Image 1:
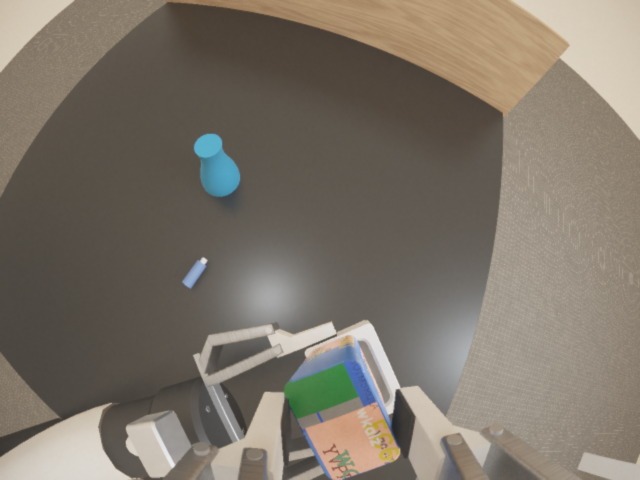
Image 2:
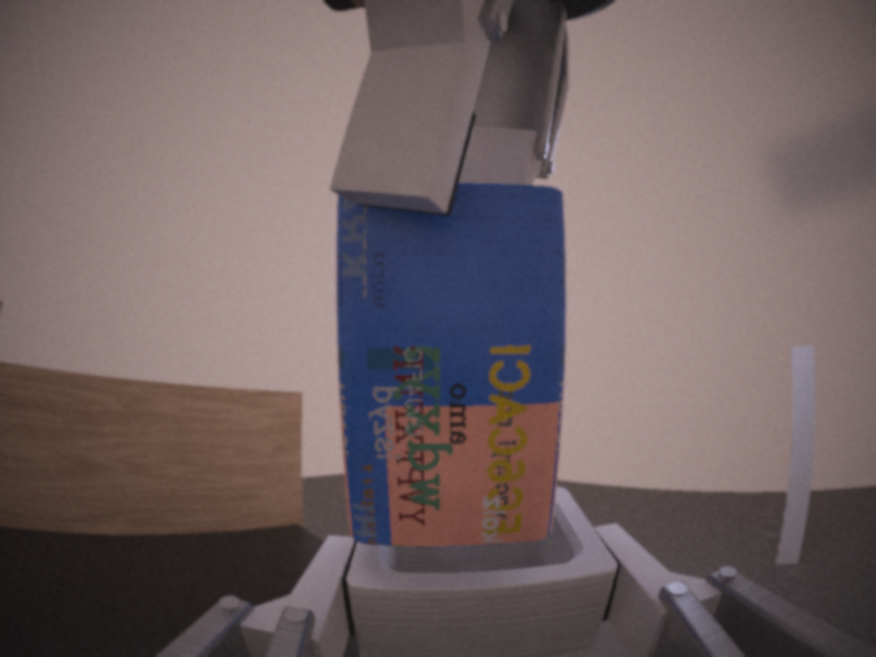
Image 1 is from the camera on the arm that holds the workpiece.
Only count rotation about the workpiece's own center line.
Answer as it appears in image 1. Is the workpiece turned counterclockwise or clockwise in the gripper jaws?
counterclockwise
